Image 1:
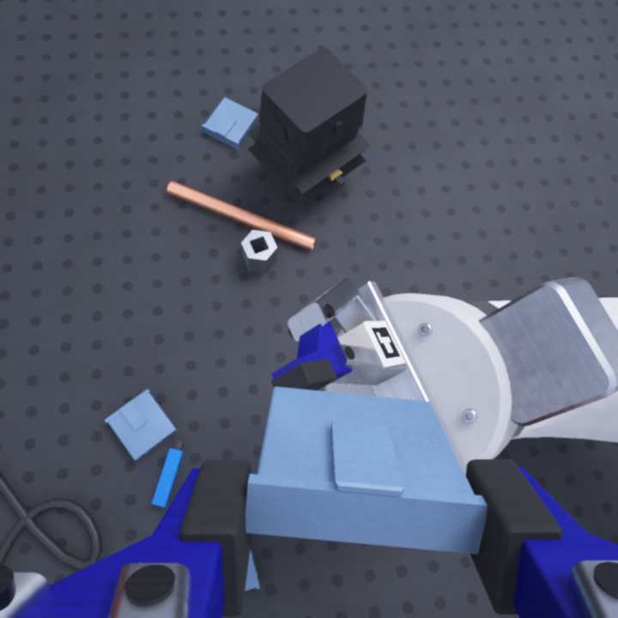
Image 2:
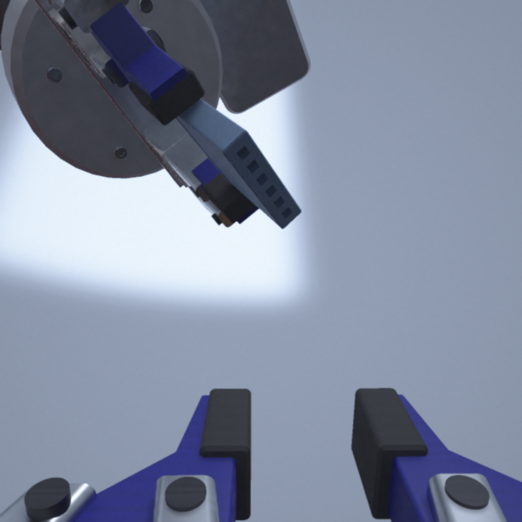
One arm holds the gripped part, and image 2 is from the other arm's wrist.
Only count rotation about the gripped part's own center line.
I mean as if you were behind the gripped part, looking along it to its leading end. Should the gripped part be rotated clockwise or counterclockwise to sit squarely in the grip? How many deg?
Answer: 5° counterclockwise

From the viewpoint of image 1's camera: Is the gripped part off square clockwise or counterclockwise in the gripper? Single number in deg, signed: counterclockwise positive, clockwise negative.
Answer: -5
